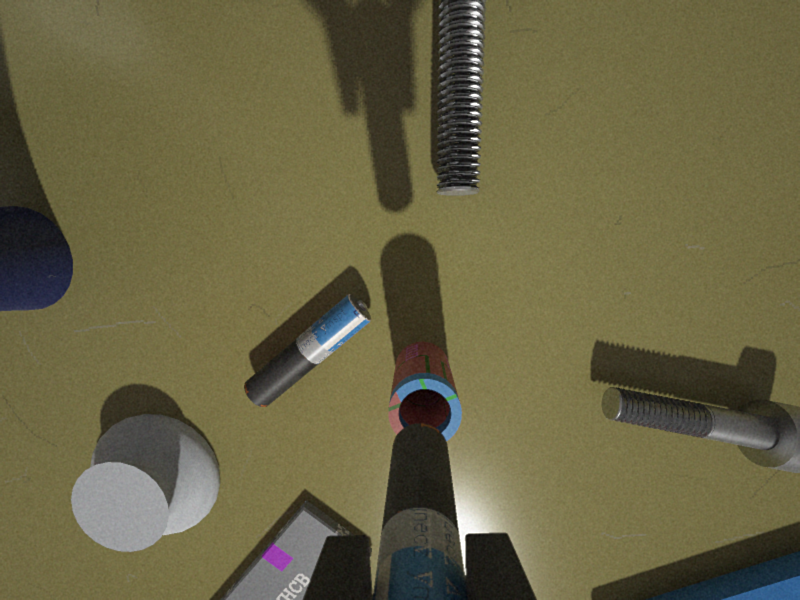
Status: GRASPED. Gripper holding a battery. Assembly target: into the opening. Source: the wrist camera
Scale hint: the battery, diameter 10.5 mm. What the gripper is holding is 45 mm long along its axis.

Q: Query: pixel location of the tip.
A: [420, 447]

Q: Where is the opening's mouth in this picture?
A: [424, 413]

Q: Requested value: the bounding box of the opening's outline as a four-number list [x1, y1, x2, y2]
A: [398, 388, 451, 438]

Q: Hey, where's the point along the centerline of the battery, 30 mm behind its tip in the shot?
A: [420, 597]

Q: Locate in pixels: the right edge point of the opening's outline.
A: [451, 413]

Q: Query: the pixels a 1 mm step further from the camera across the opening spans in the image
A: 4.0

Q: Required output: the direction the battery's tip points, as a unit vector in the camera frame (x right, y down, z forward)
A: [0.06, -0.16, 0.98]

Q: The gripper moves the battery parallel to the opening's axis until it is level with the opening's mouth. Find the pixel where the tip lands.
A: [419, 408]

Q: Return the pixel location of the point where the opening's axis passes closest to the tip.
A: [427, 454]

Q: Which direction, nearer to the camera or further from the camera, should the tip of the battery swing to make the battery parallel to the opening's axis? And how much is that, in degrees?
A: 0 deg

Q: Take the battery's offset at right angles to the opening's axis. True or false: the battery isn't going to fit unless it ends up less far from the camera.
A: False
